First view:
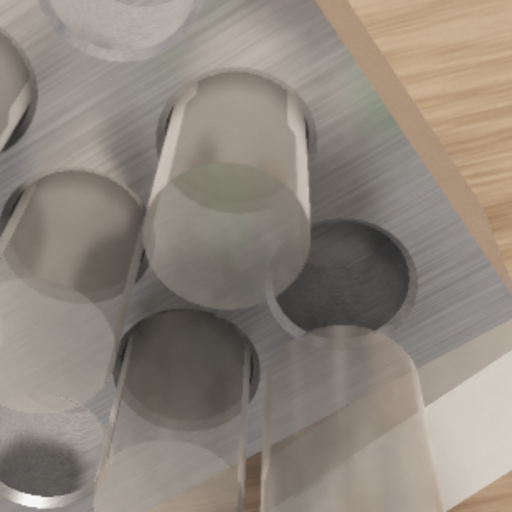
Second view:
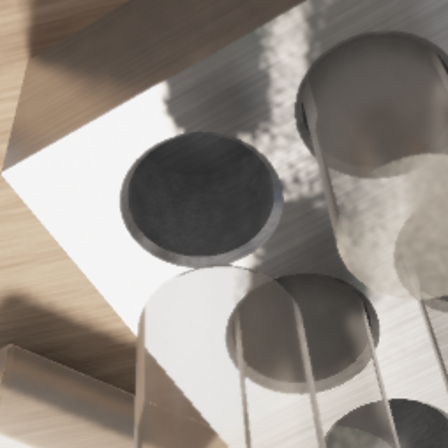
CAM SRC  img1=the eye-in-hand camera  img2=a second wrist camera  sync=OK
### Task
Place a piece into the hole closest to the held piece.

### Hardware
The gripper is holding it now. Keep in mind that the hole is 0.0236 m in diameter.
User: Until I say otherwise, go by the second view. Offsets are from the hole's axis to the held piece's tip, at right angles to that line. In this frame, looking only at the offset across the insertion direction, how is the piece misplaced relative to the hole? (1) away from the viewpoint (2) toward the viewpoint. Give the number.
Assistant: 1
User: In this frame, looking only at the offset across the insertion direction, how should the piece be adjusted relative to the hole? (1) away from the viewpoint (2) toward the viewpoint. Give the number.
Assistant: 2
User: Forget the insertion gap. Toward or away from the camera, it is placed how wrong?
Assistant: Too far away from the camera
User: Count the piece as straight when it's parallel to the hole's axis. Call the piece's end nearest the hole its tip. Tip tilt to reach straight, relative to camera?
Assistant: 2° toward the camera.
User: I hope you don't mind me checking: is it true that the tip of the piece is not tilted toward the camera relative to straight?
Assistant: Yes
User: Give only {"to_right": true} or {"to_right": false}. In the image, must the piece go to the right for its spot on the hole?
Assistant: {"to_right": false}
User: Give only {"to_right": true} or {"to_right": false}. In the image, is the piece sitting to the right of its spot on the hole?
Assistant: {"to_right": true}
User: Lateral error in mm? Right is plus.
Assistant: 1 mm
